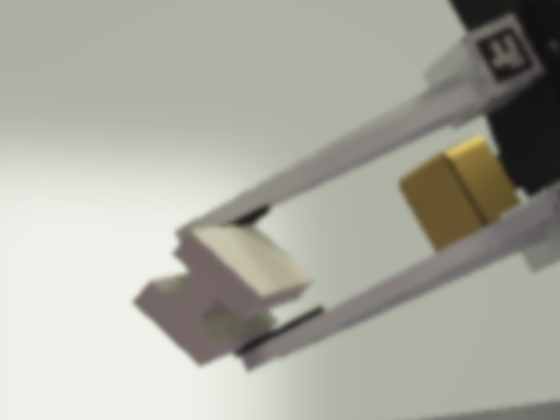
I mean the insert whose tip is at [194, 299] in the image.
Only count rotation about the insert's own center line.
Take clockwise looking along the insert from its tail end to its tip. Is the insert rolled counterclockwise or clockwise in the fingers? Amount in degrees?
Clockwise, 20°
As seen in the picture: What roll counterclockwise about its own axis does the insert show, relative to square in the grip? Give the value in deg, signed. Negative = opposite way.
20
